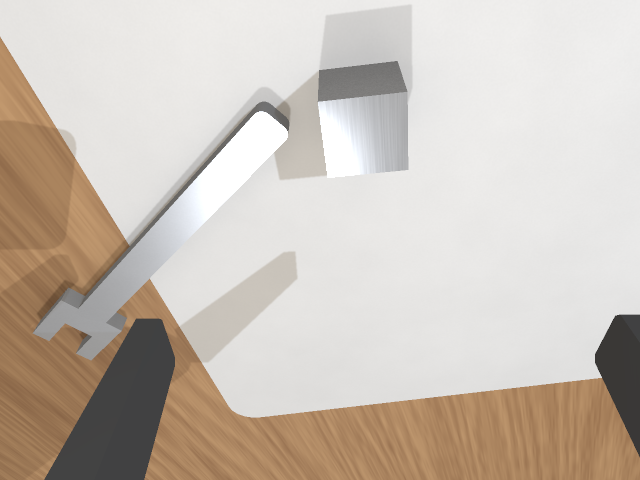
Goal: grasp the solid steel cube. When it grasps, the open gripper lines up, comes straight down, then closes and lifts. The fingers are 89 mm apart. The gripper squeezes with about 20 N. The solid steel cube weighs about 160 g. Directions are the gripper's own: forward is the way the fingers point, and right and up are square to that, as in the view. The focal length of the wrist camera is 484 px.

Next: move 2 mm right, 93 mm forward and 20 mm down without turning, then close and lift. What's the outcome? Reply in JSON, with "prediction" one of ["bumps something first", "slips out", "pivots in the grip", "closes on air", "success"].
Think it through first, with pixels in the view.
Open fingertips: (247, 182) and (482, 178)
Their height above the table: 12 mm
Way in: clear.
Between the pads: nothing. They close 4 mm to the side of it.
Answer: {"prediction": "closes on air"}

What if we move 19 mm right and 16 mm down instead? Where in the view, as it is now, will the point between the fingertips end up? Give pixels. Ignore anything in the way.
(465, 382)

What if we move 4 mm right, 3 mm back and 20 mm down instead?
(400, 405)

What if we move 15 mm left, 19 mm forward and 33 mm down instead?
(318, 362)

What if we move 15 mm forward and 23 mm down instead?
(373, 349)

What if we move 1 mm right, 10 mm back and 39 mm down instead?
(382, 474)

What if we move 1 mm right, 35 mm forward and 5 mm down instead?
(375, 246)

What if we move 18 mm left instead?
(296, 337)
